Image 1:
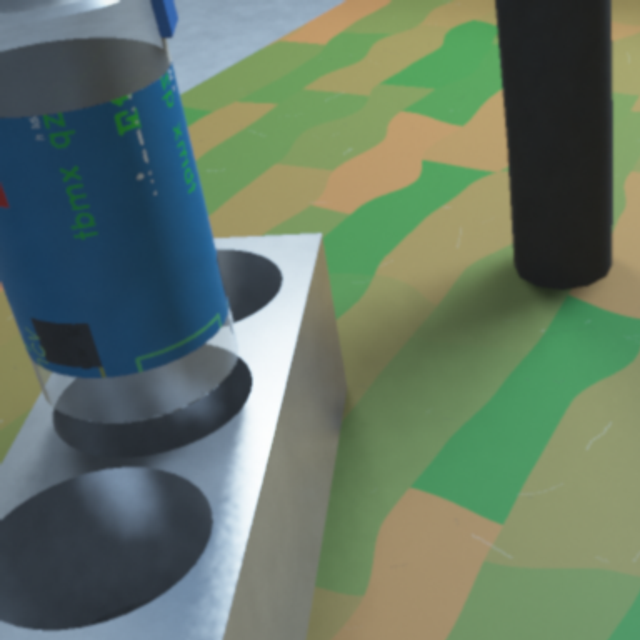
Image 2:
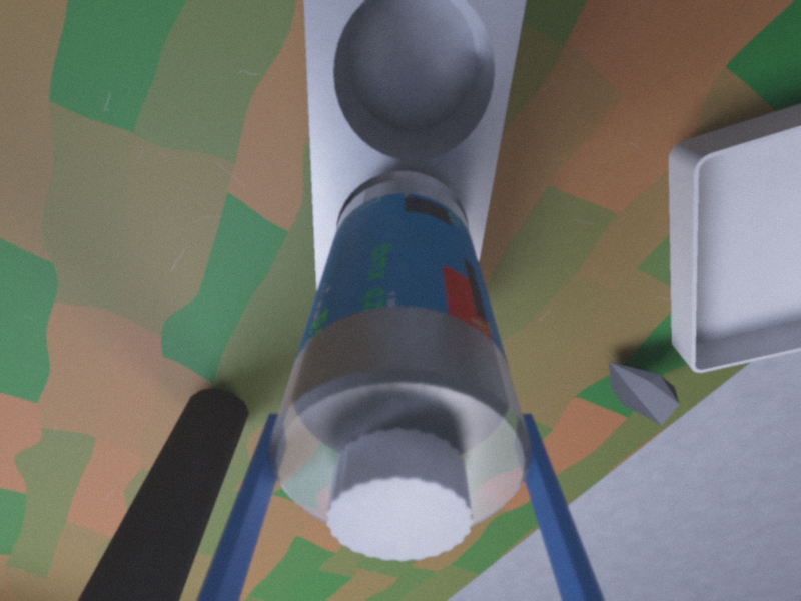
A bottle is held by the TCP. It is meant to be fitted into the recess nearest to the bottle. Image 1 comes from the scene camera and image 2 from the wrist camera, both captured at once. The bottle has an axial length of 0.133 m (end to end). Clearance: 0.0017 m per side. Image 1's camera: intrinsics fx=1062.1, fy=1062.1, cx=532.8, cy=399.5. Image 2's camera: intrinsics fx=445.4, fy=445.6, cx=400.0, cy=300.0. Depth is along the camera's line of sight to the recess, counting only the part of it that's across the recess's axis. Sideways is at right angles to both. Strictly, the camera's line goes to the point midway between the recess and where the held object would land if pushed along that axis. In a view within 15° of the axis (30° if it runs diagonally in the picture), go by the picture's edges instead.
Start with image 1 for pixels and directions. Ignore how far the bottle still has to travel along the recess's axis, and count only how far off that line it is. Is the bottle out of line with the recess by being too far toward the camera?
Yes
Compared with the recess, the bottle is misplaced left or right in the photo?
Left
